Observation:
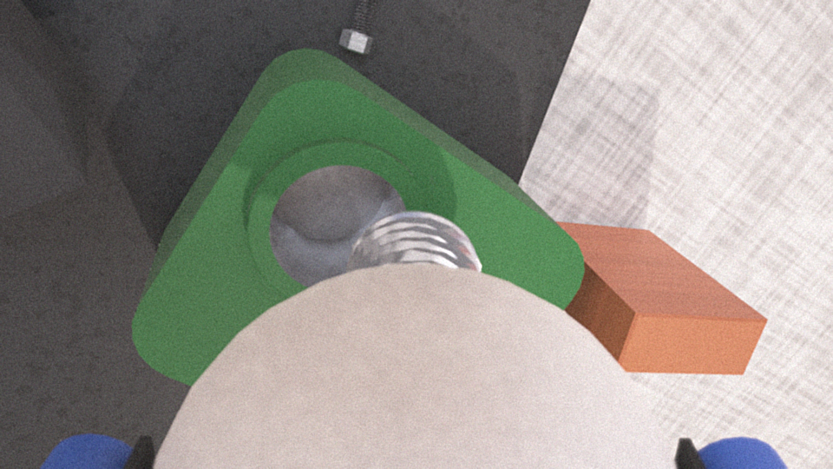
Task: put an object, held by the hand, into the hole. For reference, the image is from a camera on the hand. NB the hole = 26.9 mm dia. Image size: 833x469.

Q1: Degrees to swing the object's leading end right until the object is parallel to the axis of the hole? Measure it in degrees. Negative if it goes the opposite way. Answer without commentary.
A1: -11.5
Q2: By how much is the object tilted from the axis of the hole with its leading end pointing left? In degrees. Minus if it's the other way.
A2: -11.5
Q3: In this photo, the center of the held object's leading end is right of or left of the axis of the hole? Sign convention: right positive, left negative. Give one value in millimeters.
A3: 11.0
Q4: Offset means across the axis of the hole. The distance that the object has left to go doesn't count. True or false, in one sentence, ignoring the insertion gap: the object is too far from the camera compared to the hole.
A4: True, it is too far from the camera.
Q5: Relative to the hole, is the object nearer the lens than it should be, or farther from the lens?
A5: Farther
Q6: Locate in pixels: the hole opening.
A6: [340, 231]
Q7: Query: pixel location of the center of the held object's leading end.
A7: [413, 267]
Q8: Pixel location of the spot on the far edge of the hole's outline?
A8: [362, 288]
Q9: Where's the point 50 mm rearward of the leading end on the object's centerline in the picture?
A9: [414, 457]
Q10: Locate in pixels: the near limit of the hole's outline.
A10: [316, 169]
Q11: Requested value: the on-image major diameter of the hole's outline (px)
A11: 139 px
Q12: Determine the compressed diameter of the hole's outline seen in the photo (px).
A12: 126 px
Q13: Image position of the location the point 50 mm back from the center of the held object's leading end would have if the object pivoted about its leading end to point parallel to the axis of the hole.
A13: [495, 448]
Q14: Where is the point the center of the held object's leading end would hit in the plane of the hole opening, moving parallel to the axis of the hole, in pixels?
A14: [409, 257]
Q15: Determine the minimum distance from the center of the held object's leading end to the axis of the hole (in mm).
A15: 15.2 mm
